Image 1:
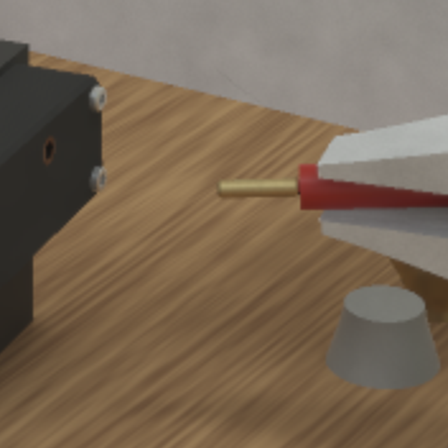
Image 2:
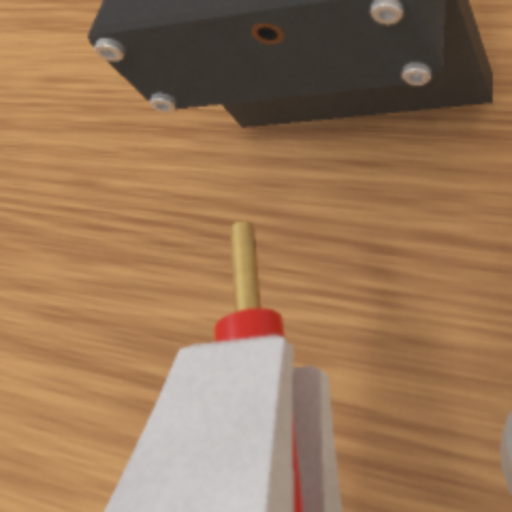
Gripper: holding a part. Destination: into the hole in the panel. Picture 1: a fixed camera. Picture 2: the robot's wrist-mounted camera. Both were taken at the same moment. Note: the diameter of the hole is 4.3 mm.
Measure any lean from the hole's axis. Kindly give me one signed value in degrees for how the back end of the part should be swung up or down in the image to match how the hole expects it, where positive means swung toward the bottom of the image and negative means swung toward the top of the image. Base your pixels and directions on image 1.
+12°
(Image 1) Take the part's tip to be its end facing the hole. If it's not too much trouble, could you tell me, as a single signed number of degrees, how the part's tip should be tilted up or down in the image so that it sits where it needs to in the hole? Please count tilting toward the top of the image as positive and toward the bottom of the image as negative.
+12°
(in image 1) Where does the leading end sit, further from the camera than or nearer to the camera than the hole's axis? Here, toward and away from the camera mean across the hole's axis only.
further
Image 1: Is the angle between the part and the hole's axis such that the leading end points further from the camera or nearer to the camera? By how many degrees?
nearer, 15°
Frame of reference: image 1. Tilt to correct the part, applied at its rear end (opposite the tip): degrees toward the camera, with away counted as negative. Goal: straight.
15°
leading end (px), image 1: [217, 189]
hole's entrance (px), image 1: [48, 150]
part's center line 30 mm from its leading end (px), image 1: [355, 185]
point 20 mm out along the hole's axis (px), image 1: [130, 165]
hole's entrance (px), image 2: [267, 33]
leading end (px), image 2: [242, 225]
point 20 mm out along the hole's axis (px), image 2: [247, 117]
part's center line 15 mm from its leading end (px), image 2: [247, 306]
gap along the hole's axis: 40 mm
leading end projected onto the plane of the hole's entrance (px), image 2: [283, 41]
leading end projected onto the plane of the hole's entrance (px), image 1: [52, 159]
